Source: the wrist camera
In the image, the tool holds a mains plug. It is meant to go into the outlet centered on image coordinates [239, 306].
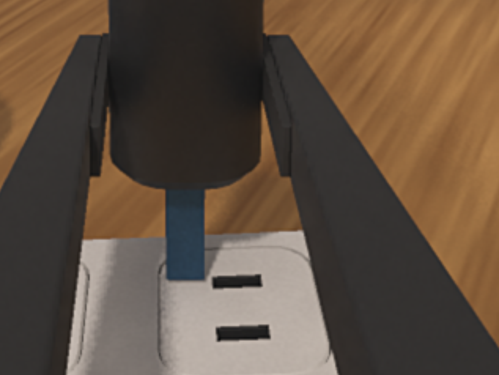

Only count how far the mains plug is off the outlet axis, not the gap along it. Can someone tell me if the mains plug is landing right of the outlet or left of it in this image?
It's landing left of it.
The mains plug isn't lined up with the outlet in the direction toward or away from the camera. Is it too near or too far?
Too far
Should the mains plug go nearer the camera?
Yes
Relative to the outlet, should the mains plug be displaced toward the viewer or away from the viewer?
Toward the viewer
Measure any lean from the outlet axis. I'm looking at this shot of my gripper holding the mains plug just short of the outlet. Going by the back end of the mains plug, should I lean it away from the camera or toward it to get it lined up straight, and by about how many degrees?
Toward the camera, 2°
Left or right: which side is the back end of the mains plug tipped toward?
Right
